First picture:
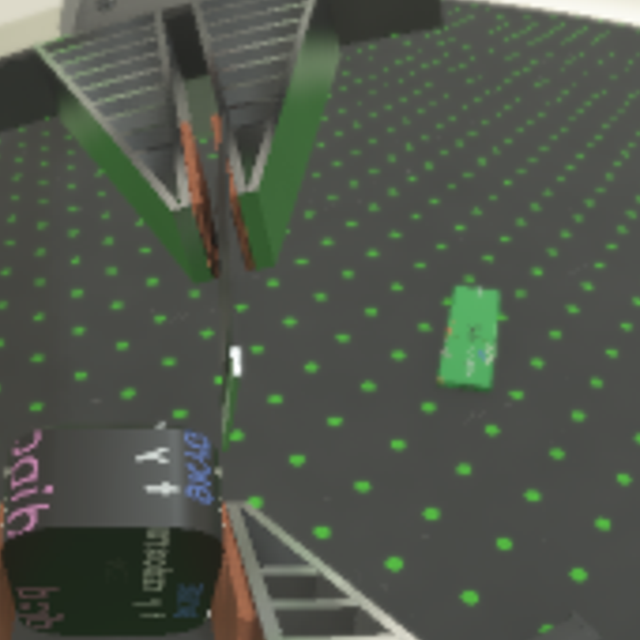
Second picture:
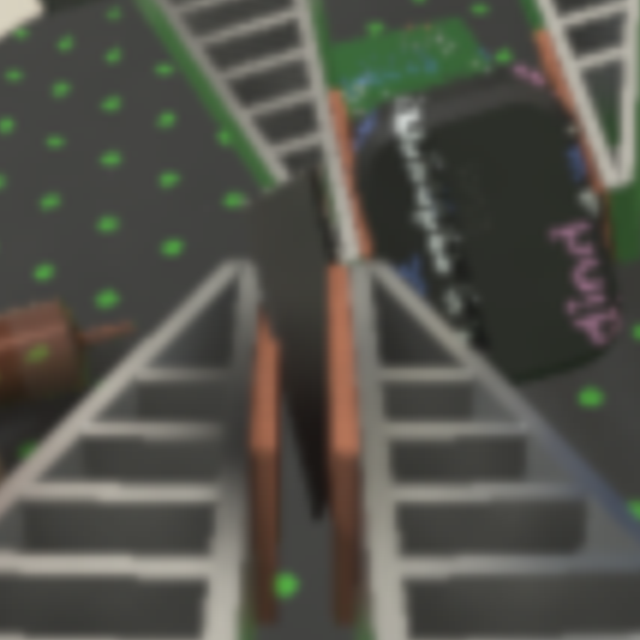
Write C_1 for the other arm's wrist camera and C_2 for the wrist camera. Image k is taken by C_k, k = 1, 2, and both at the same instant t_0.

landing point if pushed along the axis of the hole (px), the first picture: (235, 472)
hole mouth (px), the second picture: (454, 252)
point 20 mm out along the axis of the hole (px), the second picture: (464, 302)
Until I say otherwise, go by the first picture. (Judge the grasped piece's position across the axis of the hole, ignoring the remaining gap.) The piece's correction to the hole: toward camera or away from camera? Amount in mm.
Away from camera, 2 mm.
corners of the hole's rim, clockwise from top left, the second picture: (418, 148), (431, 145), (489, 351), (476, 355)
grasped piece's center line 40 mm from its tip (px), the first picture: (222, 205)
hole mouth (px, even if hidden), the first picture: (143, 484)
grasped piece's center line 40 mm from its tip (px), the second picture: (296, 343)
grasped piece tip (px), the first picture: (230, 416)
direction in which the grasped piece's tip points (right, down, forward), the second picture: [0.09, -0.10, 0.99]
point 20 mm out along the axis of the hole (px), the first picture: (140, 374)
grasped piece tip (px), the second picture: (341, 276)
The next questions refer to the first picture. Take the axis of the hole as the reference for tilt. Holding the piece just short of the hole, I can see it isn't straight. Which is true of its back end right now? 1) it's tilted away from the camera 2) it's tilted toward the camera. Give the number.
2
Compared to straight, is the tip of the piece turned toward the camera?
No
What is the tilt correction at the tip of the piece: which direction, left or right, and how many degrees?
Right, 2.6°
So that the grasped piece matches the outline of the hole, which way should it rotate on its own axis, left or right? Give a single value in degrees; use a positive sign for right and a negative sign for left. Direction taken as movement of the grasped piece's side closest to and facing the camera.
3.1
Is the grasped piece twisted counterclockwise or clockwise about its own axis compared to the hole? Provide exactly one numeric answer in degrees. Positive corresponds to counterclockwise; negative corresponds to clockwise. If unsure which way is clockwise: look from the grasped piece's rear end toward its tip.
-3.1
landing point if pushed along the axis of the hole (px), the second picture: (343, 254)
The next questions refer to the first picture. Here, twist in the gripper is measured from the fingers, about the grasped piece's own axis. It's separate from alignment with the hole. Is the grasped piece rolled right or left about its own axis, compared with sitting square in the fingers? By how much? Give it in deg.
right, 13.1°
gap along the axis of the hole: 10 mm
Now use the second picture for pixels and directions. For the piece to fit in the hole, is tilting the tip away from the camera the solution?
No
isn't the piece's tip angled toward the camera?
no
